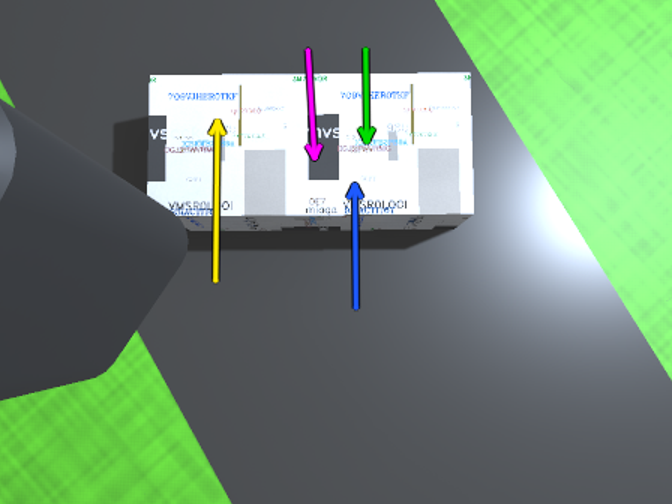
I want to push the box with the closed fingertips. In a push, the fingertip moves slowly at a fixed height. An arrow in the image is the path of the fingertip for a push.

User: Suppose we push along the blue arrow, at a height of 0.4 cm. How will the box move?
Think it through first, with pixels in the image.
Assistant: The push goes from [356, 307] to [354, 185].
In the image, it goes mostly up.
The center of mass is at [312, 157]. Projected to the push's height, it's at [313, 167].
The push's line passes right of the center of mass.
Pushing up, right of the center of mass, turns it counterclockwise.
Answer: It slides, and turns counterclockwise by about 20° (seen from above).
